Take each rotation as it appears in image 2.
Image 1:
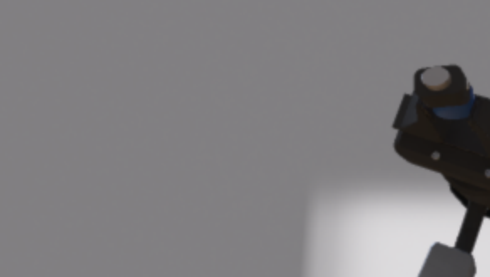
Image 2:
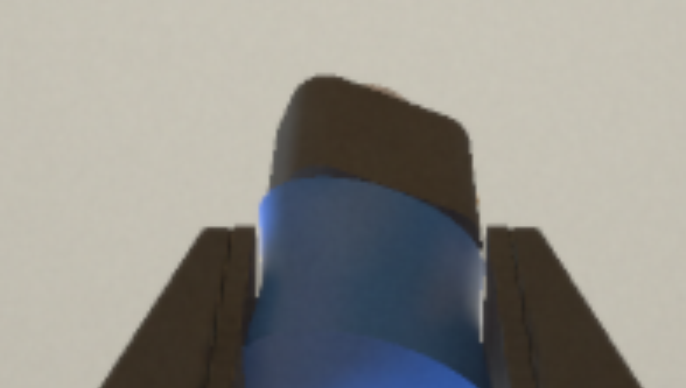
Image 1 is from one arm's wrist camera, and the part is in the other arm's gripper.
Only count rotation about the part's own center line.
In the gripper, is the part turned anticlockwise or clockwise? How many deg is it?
clockwise, 22.0°
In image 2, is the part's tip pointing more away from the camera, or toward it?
away
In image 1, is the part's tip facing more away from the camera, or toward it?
toward
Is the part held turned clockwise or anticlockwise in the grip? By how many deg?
clockwise, 22.0°
